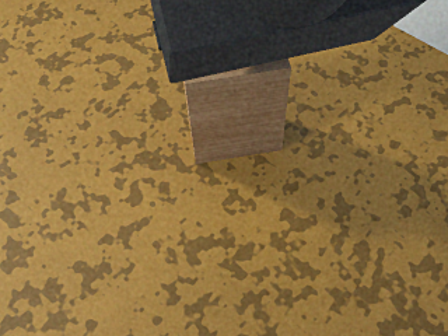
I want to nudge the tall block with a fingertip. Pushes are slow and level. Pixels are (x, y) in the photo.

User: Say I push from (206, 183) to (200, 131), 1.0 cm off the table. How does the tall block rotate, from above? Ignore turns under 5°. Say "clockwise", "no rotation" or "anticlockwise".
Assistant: clockwise

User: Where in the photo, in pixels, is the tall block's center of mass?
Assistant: (234, 101)
